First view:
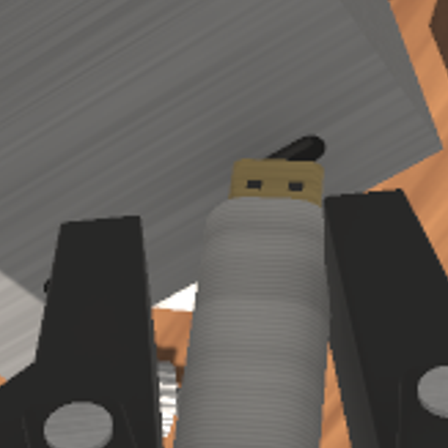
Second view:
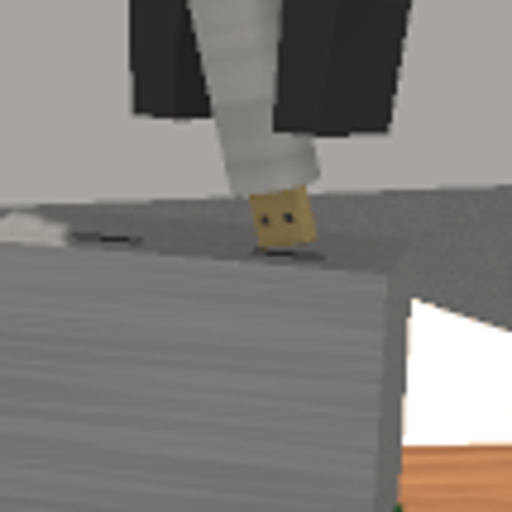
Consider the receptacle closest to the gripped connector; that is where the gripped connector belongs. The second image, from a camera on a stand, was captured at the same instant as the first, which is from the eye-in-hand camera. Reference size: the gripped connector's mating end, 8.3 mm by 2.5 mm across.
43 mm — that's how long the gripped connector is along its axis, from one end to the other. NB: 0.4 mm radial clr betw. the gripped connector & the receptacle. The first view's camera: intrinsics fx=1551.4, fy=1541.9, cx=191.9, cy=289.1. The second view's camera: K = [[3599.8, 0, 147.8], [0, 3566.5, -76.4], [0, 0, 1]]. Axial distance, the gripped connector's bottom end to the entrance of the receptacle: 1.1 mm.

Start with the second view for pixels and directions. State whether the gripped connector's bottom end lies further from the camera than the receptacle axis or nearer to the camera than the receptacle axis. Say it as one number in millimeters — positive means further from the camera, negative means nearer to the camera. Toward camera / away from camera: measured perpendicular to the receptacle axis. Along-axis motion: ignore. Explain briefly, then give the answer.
The second view: tip at (288, 244), receptacle at (287, 254)
The first view: tip at (278, 167), receptacle at (280, 164)
Let g be the gap along the axis, d the offset away from the second view's camera, and s the offset to the right in the second view
s ≈ 0.1 mm
In the second view it looks 1.2 mm out along the axis: 0.98 g + 0.18 d = 1.2
In the first view it looks 0.2 mm out along the axis: 0.65 g - 0.67 d - 0.36 s = 0.2
Solving: g = 1.1 mm, d = 0.7 mm
Answer: 0.7
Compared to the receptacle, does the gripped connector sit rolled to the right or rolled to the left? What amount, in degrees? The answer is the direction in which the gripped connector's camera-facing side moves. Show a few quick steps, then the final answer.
Across its tip, its midline runs from (262, 247) to (315, 241)
Matched to the receptacle, that would run from (255, 250) to (322, 237)
So it's rolled about 29° to the left
Answer: Left, 29°
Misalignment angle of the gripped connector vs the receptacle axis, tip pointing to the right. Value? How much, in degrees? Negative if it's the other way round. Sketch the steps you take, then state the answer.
Tip at (288, 244)
20 mm back along its center line: (253, 81)
If it were straight, that would be at (298, 78)
The difference has a component of 44.9 px to the left
At about 8.44 px/mm, that's 44.9 / 8.44 = 5.3 mm
Its rear end leans asin(5.3 / 20) = 15° that way, so its tip points to the right
Answer: 15
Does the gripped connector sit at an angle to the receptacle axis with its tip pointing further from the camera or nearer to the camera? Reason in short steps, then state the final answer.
If it were straight, the gripped connector would be seen about 80° from end-on
It's seen about 83° from end-on
Its rear end leans 83 - 80 = 3° further from the camera, so its tip points nearer to the camera
Answer: Nearer
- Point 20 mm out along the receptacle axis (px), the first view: (318, 317)
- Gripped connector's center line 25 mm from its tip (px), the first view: (252, 394)
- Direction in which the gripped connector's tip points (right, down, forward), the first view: [0.12, -0.78, 0.61]
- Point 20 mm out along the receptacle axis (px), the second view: (297, 88)
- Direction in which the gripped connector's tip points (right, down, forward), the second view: [0.21, 0.98, 0.03]
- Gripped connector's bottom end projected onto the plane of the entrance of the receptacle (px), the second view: (288, 253)
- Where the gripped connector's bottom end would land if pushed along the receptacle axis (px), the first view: (276, 159)
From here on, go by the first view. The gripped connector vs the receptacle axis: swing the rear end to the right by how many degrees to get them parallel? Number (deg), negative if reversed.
15
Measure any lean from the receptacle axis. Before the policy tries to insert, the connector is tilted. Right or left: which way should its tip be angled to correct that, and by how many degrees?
Left, 15 degrees
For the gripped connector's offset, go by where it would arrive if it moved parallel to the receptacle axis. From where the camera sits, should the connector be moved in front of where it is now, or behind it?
behind
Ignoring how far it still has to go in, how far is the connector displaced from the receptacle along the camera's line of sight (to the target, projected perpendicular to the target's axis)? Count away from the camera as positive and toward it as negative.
-0.7 mm
